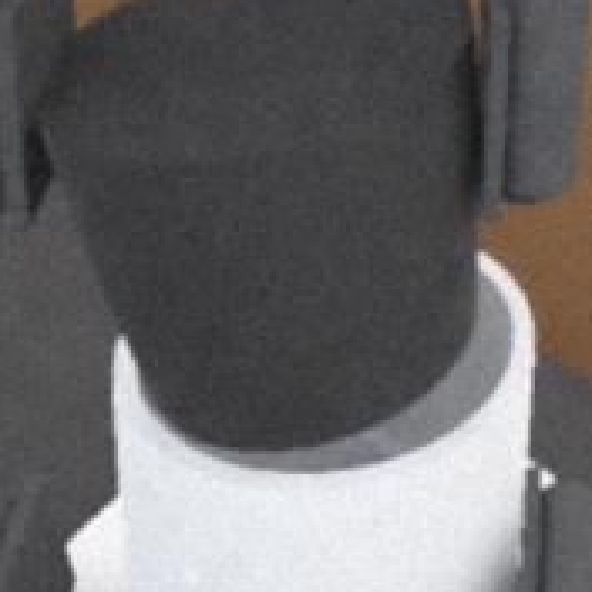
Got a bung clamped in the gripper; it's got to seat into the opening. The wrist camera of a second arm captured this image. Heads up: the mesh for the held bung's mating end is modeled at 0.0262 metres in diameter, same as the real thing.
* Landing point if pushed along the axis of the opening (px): (316, 352)
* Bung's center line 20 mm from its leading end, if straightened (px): (317, 81)
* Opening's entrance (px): (331, 335)
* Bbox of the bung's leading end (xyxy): [148, 231, 476, 452]

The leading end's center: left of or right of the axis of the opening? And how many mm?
Left, 1.1 mm

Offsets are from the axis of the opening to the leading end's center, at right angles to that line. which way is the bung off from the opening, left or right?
left

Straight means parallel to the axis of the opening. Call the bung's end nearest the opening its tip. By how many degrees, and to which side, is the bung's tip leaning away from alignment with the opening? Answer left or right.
9 degrees, right

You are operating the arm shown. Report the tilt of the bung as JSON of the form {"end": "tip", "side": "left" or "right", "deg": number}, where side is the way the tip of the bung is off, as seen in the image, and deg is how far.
{"end": "tip", "side": "right", "deg": 9}
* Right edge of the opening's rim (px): (513, 321)
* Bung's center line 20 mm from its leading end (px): (269, 85)
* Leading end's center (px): (316, 330)

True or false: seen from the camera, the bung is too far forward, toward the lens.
True

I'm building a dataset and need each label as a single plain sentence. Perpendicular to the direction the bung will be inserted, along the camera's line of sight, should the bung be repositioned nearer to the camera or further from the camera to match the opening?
It should be repositioned further from the camera.
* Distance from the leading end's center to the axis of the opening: 2.0 mm
